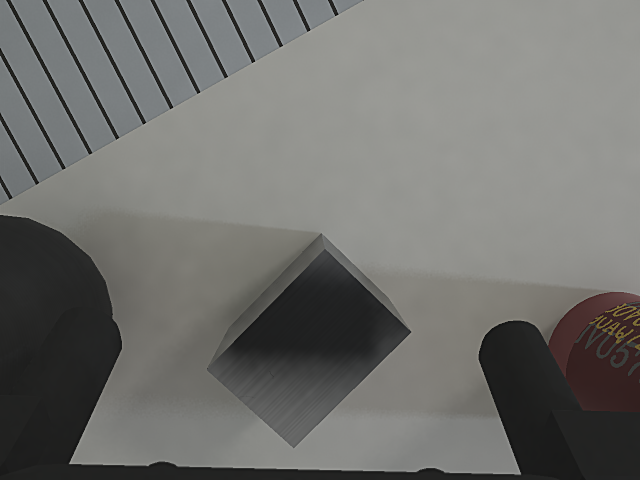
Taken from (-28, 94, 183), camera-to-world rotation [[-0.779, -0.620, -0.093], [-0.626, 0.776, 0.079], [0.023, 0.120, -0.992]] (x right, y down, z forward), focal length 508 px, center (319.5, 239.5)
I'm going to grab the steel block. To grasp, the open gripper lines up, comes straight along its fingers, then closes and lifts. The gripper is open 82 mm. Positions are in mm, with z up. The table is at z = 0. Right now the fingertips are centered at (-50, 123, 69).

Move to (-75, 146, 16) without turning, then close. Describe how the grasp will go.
It slips out as the fingers close.

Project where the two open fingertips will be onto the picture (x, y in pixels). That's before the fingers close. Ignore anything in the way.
(200, 380) and (438, 387)

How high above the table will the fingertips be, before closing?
16 mm

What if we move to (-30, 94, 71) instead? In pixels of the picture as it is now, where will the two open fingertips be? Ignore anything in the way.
(127, 178) and (500, 192)

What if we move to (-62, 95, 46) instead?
(253, 254) and (549, 264)
